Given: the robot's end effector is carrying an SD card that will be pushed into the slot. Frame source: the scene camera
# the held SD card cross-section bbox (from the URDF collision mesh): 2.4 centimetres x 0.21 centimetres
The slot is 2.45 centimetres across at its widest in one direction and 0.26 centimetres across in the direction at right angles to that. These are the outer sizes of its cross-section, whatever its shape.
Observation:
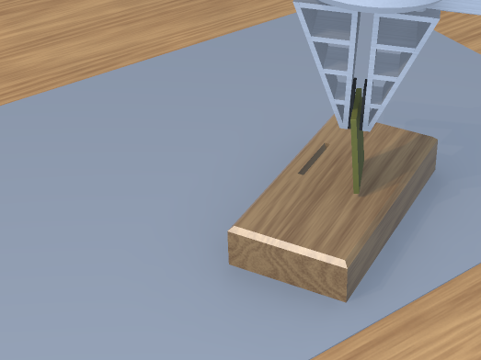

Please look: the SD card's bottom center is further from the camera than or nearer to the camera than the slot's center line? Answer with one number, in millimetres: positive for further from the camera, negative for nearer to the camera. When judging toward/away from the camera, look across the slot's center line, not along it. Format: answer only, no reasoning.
-14
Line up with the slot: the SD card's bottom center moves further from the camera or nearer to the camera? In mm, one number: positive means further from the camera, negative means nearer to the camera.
14
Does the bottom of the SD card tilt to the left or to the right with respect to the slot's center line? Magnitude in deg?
3.8° right
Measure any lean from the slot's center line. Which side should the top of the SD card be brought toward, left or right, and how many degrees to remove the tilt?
Right, 3.8°
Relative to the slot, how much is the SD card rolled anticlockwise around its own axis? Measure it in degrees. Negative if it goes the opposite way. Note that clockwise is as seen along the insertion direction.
18.8
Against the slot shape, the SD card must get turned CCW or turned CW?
CW
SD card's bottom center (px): [359, 176]
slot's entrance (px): [314, 158]
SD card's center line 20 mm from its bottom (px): [357, 131]
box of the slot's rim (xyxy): [297, 142, 330, 175]
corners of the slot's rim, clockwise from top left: [324, 142], [330, 144], [303, 175], [297, 173]
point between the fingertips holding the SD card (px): [355, 123]
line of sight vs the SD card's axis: 56.8°
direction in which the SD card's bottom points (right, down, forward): [0.03, 0.87, 0.50]
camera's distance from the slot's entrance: 39.1 cm
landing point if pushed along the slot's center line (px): [358, 180]
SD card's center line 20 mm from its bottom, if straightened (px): [360, 132]
